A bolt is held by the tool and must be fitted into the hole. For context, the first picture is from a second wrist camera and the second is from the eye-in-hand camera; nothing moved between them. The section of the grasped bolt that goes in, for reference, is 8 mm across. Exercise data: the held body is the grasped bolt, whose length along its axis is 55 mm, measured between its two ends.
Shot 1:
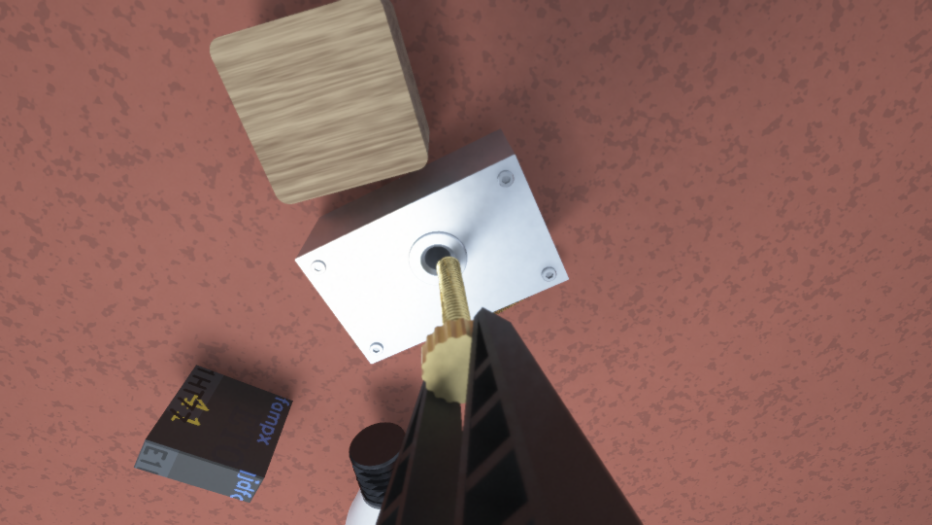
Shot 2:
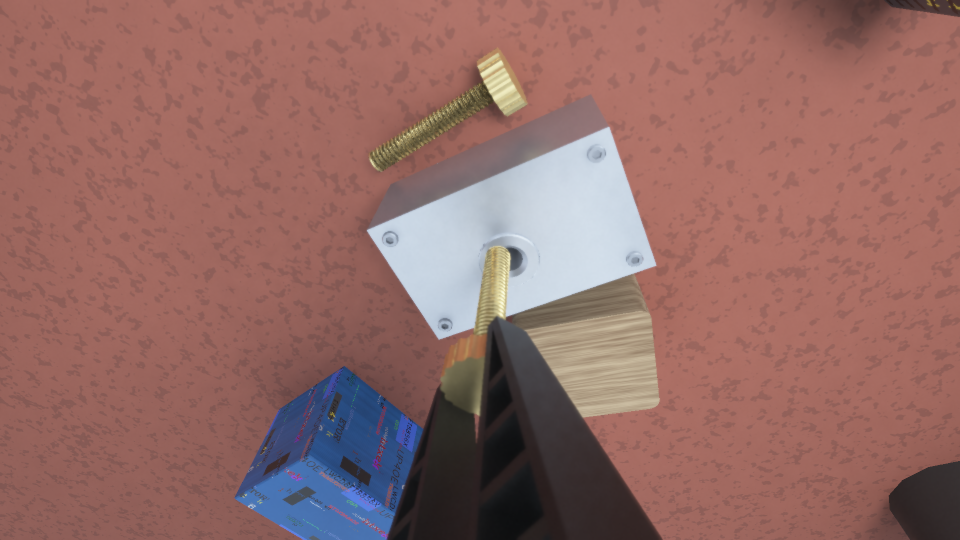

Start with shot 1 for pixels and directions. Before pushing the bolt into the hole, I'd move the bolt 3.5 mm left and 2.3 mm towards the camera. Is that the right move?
No. Tilt the bolt's back end 2° left, pivoting on its tip. Then make that move, and guide it straight in.
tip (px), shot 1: [448, 266]
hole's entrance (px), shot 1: [437, 260]
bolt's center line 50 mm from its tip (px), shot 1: [461, 358]
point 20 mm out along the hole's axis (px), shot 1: [438, 291]
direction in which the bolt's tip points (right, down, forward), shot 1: [-0.09, -0.43, 0.90]
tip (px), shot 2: [498, 255]
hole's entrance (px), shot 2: [509, 261]
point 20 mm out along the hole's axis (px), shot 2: [508, 299]
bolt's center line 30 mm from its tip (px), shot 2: [490, 317]
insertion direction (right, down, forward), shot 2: [0.05, -0.54, 0.84]
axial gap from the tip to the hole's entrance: 0.3 mm
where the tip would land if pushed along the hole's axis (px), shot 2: [498, 255]
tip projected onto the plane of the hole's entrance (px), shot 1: [448, 266]
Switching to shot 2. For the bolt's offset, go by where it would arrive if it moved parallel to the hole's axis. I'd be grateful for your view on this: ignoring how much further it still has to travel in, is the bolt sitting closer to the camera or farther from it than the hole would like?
closer
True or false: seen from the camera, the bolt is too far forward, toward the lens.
True
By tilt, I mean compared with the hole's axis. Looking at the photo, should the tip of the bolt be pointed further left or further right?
It should be pointed further left.
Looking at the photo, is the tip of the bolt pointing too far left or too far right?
It's pointing too far right.
